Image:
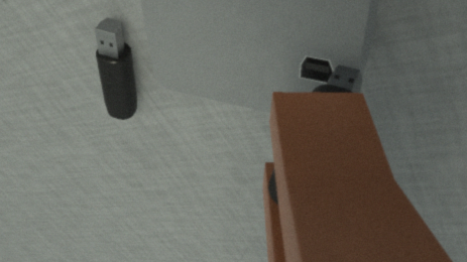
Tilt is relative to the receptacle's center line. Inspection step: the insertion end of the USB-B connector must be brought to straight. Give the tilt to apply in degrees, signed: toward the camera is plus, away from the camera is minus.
8°
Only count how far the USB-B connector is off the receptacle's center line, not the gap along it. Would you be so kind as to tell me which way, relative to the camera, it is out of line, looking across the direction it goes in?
Toward the camera
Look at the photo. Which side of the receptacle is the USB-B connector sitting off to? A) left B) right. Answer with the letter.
B
